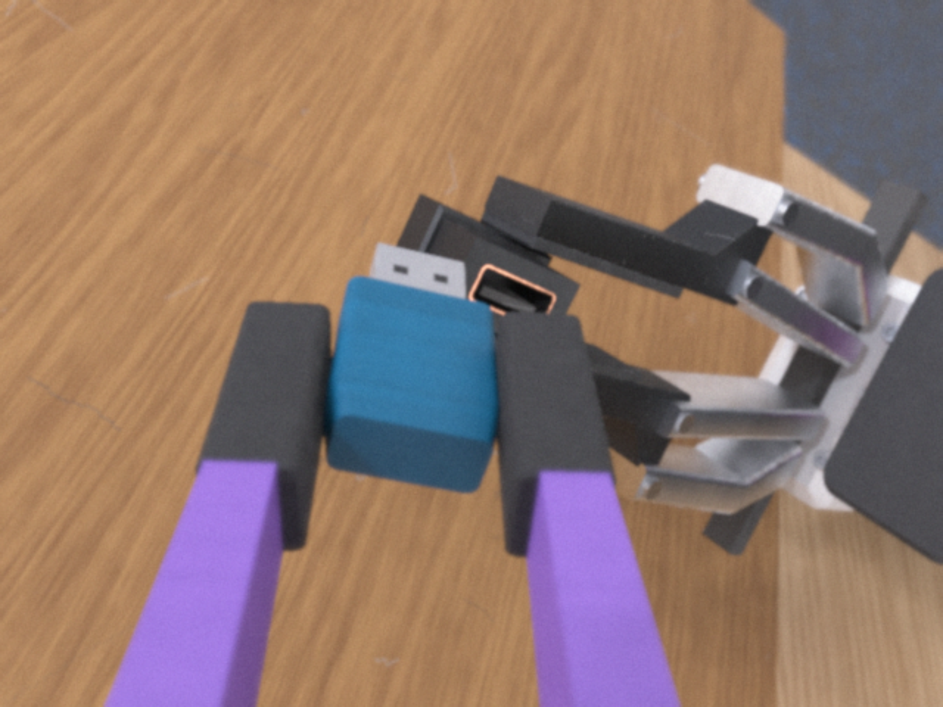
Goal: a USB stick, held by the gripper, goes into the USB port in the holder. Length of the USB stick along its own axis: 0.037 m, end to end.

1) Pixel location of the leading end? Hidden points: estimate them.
x=417, y=265
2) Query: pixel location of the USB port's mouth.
x=513, y=297
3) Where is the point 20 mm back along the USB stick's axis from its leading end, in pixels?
x=414, y=354
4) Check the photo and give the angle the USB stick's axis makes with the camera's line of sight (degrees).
31°
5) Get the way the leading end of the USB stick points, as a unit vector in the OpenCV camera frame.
[-0.03, -0.59, 0.80]
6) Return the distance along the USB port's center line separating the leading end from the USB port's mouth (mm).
3.2 mm
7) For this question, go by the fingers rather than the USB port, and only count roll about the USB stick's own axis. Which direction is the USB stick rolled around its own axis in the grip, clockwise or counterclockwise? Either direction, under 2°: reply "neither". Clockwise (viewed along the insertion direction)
Clockwise
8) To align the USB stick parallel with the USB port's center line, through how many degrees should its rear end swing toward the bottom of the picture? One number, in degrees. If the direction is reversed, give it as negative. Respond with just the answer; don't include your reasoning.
-15
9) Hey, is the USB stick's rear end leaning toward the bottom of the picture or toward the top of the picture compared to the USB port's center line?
Down
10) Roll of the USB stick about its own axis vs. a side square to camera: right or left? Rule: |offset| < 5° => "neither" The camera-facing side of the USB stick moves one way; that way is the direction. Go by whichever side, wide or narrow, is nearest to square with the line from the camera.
Right
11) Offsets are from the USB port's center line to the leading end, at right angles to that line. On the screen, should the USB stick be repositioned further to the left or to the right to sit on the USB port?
It should be repositioned further to the right.
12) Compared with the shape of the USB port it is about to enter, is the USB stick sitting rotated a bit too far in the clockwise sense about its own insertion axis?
No
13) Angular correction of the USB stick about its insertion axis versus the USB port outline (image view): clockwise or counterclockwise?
clockwise
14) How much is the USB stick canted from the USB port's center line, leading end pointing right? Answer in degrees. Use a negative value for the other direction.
19
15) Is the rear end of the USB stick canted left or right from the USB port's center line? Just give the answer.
Left
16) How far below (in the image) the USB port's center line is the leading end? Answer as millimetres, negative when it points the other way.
-7.2
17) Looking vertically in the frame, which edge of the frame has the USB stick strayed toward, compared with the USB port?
The top edge
